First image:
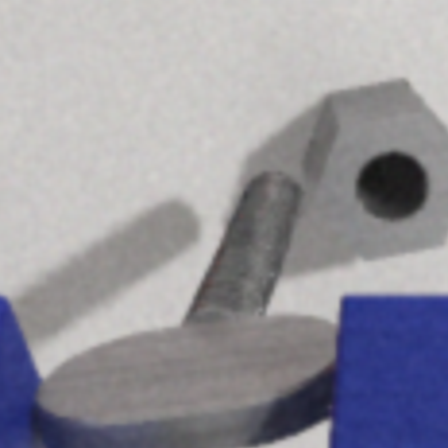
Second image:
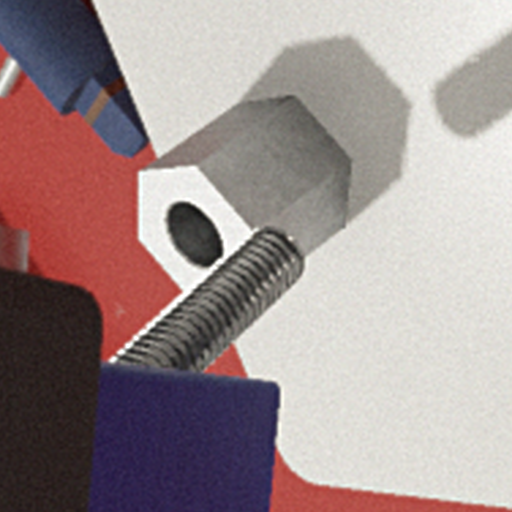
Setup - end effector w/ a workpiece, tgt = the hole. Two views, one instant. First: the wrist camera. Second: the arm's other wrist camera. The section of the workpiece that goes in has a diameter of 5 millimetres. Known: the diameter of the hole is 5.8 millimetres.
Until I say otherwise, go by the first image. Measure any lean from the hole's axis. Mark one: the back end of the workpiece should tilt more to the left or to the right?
right
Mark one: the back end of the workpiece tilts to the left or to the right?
left
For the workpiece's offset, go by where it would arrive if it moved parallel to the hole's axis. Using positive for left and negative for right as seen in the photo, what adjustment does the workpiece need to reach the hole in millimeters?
-9.3 mm
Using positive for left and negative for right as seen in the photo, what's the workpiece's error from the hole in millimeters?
+9.3 mm
